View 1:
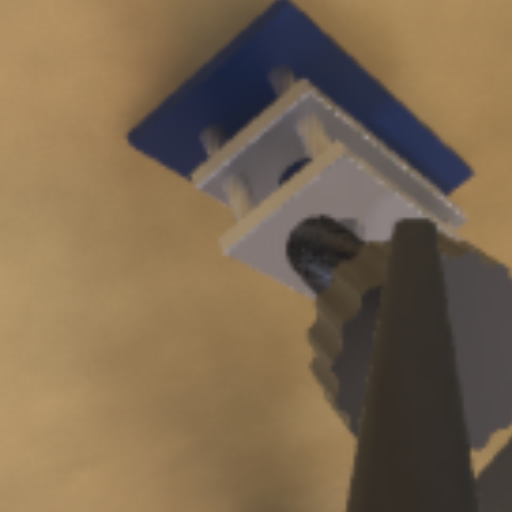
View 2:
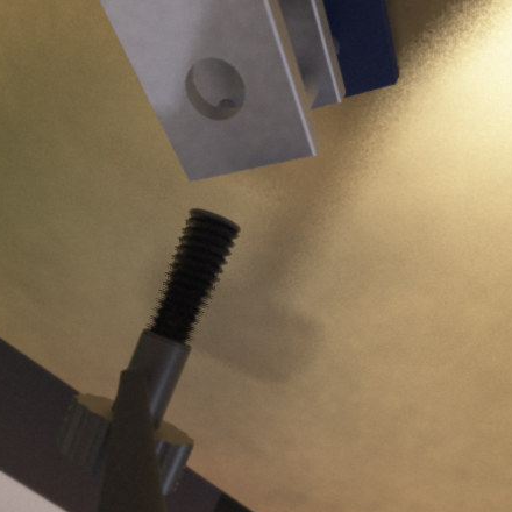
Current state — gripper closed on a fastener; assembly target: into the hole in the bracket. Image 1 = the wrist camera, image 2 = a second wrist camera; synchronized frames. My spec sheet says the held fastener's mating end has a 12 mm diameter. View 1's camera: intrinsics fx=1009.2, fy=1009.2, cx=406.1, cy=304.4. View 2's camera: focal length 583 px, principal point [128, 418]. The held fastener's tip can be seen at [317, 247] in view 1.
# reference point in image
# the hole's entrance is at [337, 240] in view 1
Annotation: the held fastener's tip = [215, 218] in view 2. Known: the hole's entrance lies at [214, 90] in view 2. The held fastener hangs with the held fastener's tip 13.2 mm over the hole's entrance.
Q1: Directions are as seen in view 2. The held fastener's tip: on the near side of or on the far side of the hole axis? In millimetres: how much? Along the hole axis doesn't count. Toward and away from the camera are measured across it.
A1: 14.6 mm to the far side

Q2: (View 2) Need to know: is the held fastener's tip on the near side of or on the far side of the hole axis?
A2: far side

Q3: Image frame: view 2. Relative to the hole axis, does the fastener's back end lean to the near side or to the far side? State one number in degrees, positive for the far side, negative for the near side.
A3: 33

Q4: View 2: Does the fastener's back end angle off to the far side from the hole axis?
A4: yes
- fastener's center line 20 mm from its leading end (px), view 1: [352, 279]
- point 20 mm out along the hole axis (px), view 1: [376, 317]
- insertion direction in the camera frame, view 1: [-0.41, -0.76, 0.51]
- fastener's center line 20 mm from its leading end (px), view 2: [179, 309]
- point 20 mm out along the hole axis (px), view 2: [173, 156]
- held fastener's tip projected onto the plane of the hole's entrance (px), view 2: [238, 177]
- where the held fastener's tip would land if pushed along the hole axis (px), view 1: [291, 194]
